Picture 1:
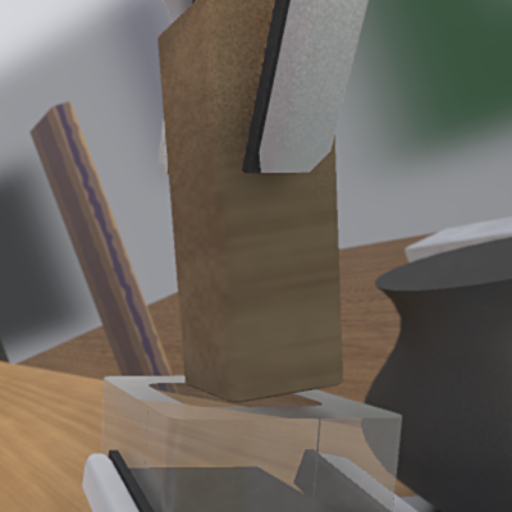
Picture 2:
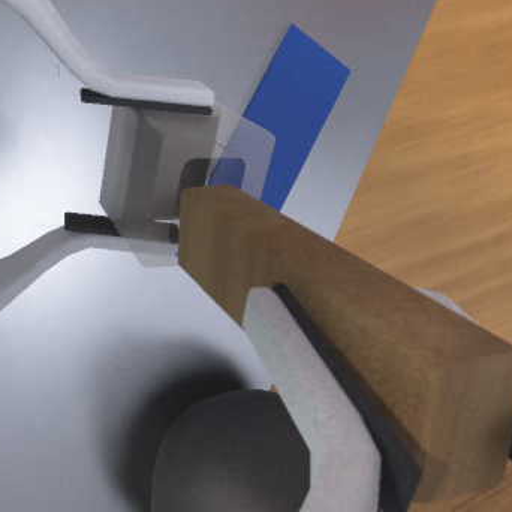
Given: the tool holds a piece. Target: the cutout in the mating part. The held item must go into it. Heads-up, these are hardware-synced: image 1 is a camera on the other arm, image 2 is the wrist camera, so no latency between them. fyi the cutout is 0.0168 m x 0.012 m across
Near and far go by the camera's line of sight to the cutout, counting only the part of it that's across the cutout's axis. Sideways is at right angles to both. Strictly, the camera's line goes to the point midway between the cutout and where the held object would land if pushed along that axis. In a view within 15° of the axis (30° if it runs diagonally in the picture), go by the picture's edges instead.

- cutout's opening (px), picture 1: (227, 393)
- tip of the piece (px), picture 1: (258, 384)
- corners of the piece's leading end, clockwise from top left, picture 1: (181, 384), (279, 367), (349, 384), (233, 405)
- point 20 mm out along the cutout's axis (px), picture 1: (236, 238)
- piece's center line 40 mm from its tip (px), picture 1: (239, 59)
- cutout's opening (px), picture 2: (206, 202)
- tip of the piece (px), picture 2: (204, 225)
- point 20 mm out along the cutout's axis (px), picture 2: (282, 272)
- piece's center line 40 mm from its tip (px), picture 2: (415, 387)
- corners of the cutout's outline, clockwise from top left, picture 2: (184, 158), (248, 157), (227, 242), (166, 245)
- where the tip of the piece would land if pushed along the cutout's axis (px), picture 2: (201, 221)
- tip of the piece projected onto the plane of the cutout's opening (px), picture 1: (258, 393)

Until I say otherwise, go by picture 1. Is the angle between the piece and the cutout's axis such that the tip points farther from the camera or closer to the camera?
farther

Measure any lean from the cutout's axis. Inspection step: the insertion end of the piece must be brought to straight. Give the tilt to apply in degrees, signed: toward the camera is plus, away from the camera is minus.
6°

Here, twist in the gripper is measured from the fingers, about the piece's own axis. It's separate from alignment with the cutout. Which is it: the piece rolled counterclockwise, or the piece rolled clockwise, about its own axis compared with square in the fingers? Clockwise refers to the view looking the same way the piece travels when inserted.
counterclockwise

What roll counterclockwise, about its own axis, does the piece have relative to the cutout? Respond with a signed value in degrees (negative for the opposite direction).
5

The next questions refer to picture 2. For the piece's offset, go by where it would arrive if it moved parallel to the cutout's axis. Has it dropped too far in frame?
Yes
